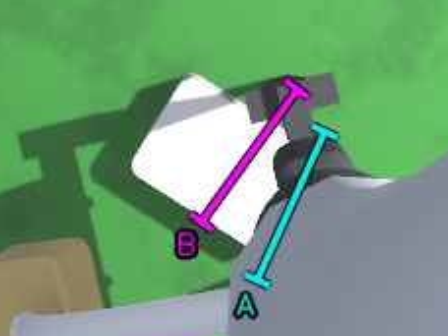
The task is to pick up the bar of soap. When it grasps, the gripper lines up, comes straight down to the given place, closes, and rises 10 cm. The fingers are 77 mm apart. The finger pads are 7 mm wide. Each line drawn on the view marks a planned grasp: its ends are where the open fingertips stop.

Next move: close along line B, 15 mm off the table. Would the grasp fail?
No
